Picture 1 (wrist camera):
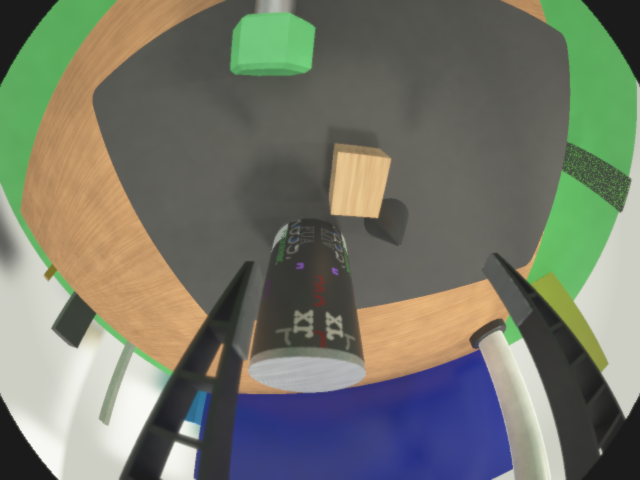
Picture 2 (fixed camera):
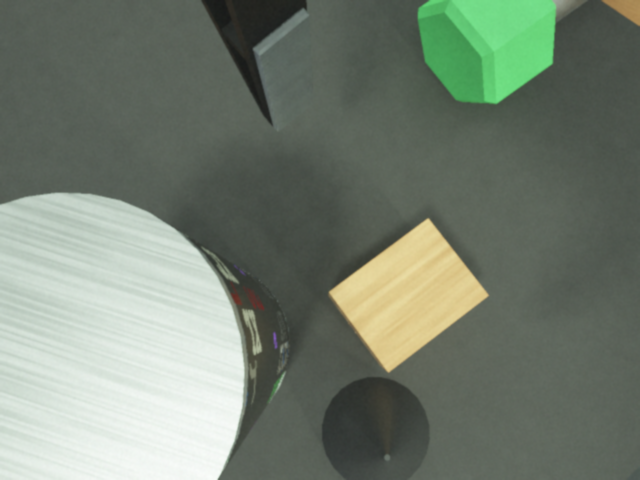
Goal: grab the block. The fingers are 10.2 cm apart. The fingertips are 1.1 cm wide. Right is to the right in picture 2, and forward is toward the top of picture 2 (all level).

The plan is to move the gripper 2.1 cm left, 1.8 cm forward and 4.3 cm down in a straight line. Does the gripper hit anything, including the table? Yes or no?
No
